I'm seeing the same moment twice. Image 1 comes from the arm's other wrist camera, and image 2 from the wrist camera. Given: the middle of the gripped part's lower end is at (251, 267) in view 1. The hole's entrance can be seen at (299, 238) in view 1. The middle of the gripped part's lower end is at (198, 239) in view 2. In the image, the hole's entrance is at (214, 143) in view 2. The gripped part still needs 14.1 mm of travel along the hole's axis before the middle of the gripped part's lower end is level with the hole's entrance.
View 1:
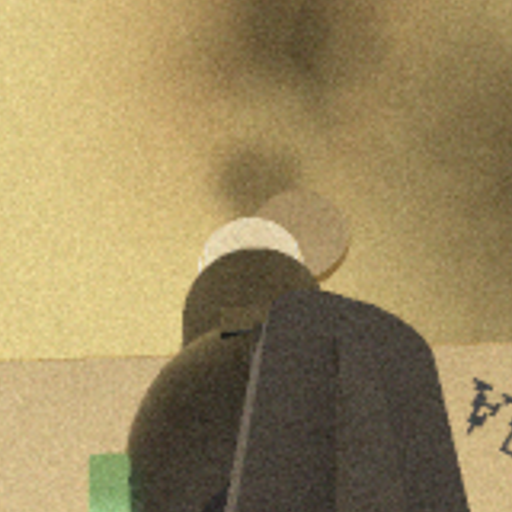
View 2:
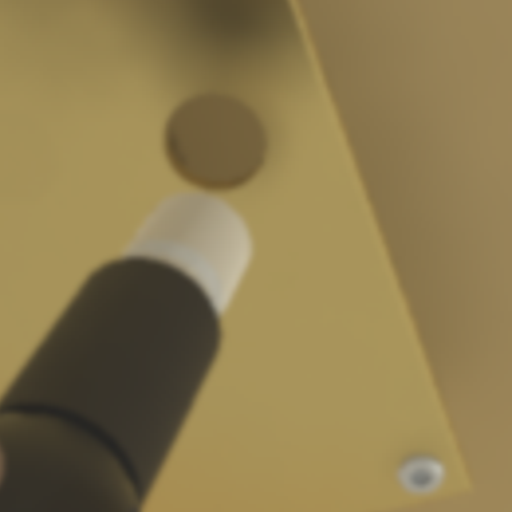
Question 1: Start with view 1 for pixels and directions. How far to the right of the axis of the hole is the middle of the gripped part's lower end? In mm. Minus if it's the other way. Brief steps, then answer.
Tip at (251, 267), hole at (299, 238)
Gap along the axis ≈ 14.1 mm
Pushed straight in, it lands at (252, 225)
Its miss has a component of 46.5 px left
Scale that way ≈ 8.14 px/mm
Offset = 46.5 / 8.14 = 5.7 mm
Final answer: -5.7
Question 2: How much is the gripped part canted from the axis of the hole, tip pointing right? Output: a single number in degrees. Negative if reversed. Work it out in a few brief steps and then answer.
Tip at (251, 267)
10 mm back along its center line: (253, 292)
If it were straight, that would be at (249, 301)
The difference has a component of 3.2 px right
At about 9.06 px/mm, that's 3.2 / 9.06 = 0.4 mm
Its tail end leans asin(0.4 / 10) = 2° that way, so its tip points left
Final answer: -2
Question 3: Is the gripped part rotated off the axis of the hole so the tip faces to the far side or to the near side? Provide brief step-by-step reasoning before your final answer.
Tip at (251, 267)
10 mm back along its center line: (253, 292)
If it were straight, that would be at (249, 301)
The difference has a component of 9.3 px to the near side
At about 8.55 px/mm, that's 9.3 / 8.55 = 1.1 mm
Its tail end leans asin(1.1 / 10) = 6° that way, so its tip points to the far side
Final answer: Far side
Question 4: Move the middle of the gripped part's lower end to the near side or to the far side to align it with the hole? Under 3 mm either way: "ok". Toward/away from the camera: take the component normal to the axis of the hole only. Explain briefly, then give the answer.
View 1: tip at (251, 267), hole at (299, 238)
View 2: tip at (198, 239), hole at (214, 143)
Let g be the gap along the axis, d the offset away from view 1's camera, and s the offset to the right in view 1
s ≈ -5.7 mm
In view 1 it looks 3.1 mm out along the axis: 0.35 g + 0.94 d + 0.03 s = 3.1
In view 2 it looks 10.8 mm out along the axis: 0.4 g - 0.56 d - 0.73 s = 10.8
Solving: g = 14.1 mm, d = -1.8 mm
Final answer: ok
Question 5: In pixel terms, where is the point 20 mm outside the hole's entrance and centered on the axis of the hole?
(301, 302)
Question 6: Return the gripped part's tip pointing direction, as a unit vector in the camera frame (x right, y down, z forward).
[-0.06, -0.08, 1.00]
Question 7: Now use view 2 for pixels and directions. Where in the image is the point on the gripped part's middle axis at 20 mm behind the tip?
(147, 325)
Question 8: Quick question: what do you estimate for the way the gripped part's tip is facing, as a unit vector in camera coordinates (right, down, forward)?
[0.18, -0.33, 0.93]
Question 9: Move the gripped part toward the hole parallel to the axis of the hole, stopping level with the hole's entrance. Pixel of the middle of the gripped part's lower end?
(215, 189)
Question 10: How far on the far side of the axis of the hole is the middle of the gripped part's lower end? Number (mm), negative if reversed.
5.7
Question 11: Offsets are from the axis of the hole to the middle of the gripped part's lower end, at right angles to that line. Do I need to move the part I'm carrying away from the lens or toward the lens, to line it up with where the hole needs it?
I need to move it toward the lens.
